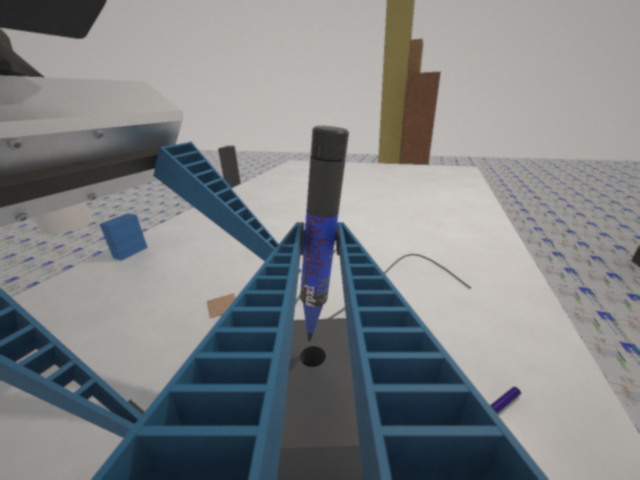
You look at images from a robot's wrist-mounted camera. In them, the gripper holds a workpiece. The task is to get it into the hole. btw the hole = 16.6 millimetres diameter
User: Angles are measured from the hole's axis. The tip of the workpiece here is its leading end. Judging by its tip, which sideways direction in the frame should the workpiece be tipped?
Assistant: Right

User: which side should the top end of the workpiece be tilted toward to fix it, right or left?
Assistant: left

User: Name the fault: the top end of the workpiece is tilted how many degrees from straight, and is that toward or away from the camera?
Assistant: 2 degrees toward the camera

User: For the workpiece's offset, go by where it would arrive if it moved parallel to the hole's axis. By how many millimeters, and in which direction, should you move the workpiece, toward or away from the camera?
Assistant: 3.9 mm toward the camera

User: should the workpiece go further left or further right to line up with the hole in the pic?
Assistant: further right

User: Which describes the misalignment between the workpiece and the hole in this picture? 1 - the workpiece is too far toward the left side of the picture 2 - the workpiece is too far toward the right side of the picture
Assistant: 1
